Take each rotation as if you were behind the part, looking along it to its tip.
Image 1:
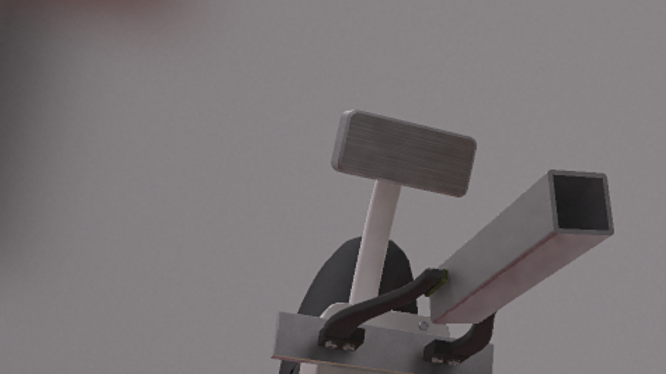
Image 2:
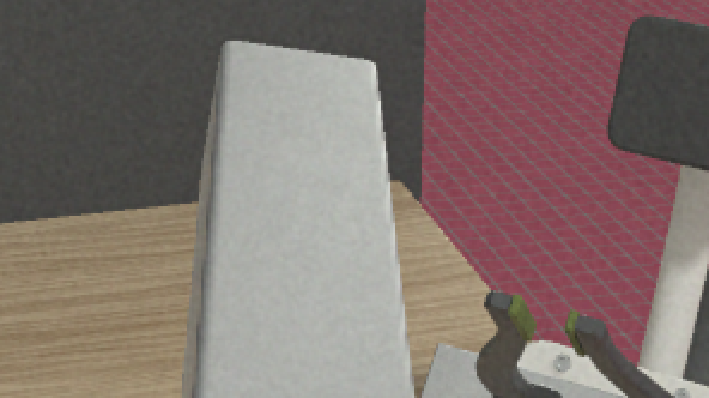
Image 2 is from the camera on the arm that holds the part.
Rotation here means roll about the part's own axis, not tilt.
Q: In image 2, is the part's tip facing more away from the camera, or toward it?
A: Away
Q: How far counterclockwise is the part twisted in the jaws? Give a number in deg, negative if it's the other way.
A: -9.3
